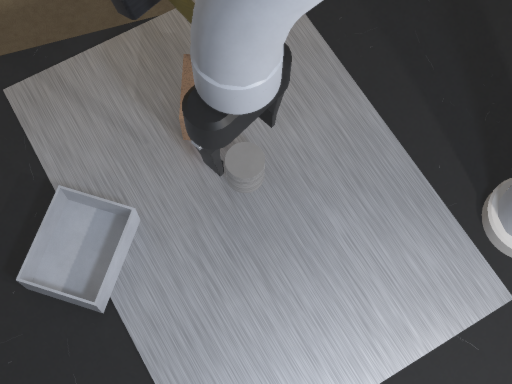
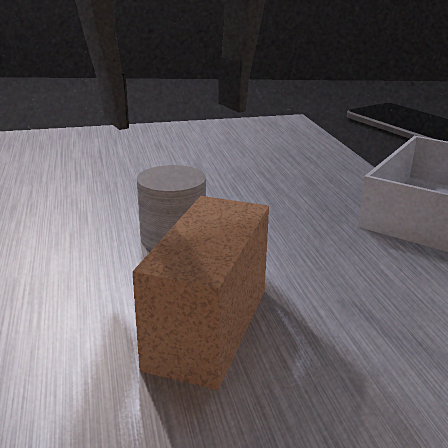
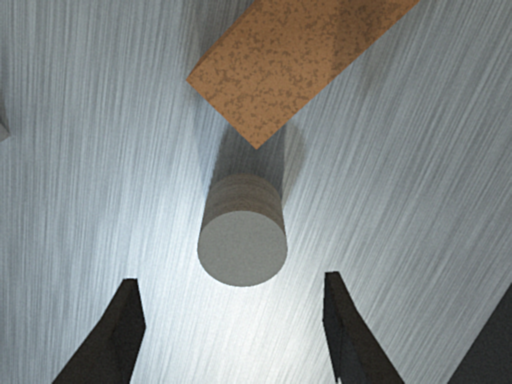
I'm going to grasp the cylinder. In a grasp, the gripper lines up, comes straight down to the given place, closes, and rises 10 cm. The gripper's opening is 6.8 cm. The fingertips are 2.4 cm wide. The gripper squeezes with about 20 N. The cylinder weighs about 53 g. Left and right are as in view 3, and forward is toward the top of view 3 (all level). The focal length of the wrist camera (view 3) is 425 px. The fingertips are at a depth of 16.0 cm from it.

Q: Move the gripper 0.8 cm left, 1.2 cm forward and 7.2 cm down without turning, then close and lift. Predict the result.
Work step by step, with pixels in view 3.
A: Open fingertips: (155, 191) and (287, 187)
Their height above the table: 1.0 cm
Way in: clear.
The fingers overlap it by 3.2 cm from their tips.
Width at the pads: 3.9 cm
Once gripped, the pads press on it about 15° from head-on.
Weight: about 53 g
Center of mass: (242, 227), 1.4 cm horizontally from the middle of where it's gripped
The pads can hold that.
Answer: It's held firmly, and lifts cleanly.

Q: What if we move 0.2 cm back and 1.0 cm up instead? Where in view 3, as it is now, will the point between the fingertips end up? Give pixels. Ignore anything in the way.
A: (231, 323)

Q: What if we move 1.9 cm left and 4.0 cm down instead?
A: (193, 243)

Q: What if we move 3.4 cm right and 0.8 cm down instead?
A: (320, 286)

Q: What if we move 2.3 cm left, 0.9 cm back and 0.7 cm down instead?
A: (175, 306)

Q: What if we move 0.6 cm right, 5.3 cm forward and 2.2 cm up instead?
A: (245, 203)

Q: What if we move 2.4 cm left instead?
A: (167, 301)

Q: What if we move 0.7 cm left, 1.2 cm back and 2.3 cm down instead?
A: (219, 287)

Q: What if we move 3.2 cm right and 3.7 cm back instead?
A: (310, 369)
